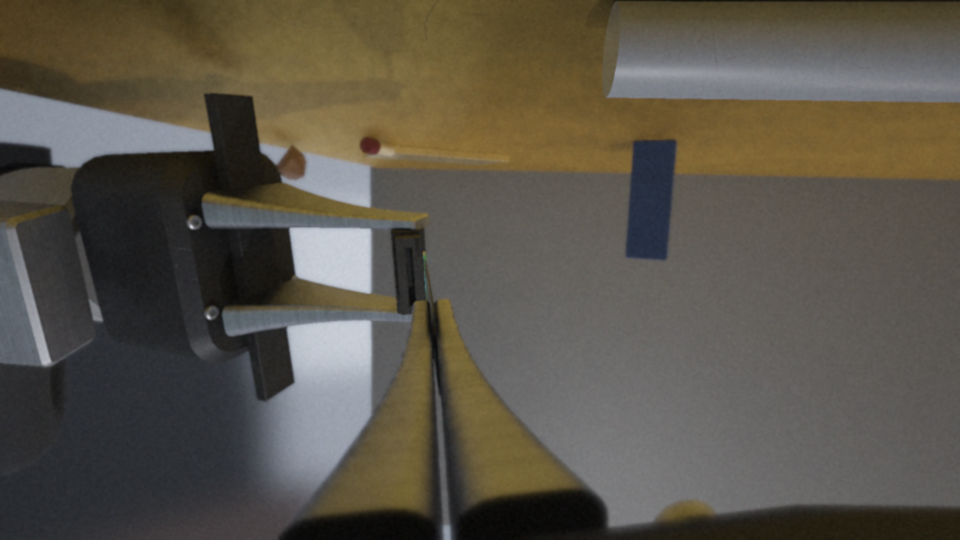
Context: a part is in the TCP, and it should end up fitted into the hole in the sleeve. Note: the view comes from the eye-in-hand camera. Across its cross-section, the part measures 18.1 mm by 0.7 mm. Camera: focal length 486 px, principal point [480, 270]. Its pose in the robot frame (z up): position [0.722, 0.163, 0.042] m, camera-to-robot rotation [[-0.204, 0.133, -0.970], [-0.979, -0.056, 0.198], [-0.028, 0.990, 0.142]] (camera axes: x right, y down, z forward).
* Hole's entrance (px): [410, 277]
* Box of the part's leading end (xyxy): [422, 251, 428, 308]
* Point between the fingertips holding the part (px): [433, 322]
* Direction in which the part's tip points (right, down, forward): [-0.15, -0.25, 0.96]
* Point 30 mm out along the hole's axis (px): [409, 308]
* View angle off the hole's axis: 16 degrees
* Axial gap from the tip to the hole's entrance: 9.9 mm
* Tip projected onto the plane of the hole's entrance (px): [425, 272]

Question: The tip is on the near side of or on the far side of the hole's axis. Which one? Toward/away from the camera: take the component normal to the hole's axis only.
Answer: Near side

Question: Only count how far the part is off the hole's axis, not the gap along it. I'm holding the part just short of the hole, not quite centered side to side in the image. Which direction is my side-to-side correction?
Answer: Leftward.

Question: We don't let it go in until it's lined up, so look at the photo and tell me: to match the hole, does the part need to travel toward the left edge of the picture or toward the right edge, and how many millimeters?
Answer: Toward the left edge, 4.7 mm

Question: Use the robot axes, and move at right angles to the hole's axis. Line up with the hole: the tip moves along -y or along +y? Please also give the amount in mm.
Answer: +y, 4.4 mm

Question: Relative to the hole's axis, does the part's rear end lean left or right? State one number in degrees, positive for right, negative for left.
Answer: 1

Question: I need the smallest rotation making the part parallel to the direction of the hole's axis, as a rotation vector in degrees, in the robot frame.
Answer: [0, 0, 1]

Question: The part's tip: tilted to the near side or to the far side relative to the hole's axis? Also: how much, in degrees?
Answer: 0 degrees

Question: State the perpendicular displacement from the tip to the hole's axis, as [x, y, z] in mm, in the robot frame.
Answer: [1.4, 4.4, 1.7]

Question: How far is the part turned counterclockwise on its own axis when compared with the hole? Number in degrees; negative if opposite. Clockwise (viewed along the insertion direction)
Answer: 0
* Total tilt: 1 degree
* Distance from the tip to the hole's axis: 4.9 mm
